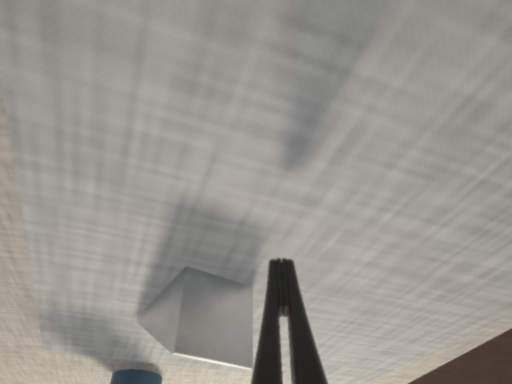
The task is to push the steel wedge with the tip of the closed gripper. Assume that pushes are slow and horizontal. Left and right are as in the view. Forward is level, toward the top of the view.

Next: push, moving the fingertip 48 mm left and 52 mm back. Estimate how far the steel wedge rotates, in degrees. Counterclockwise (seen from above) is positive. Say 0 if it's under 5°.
29
